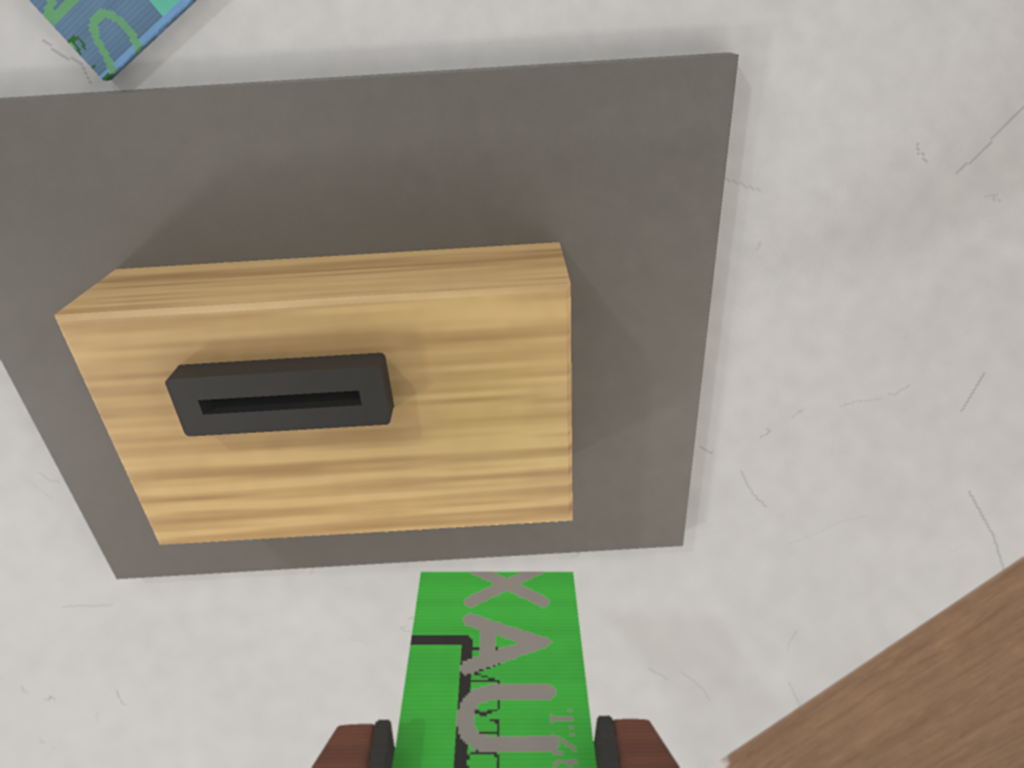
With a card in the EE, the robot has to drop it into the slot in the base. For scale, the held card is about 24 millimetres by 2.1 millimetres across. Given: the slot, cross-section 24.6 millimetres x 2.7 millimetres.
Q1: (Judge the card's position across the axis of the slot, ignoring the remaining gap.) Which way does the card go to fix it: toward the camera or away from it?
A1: Toward the camera, 16.5 mm.

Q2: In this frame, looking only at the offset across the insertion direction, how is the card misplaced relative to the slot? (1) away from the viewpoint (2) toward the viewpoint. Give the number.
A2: 1

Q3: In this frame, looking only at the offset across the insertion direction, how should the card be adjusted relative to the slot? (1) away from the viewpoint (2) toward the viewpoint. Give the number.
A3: 2

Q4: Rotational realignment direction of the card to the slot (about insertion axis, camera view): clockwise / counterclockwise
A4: counterclockwise

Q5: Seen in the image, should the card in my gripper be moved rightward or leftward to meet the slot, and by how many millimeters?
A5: Leftward, 38.0 mm

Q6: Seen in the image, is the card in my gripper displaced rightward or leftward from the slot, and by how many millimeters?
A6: Rightward, 38.0 mm

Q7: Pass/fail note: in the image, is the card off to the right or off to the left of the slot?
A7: Off to the right
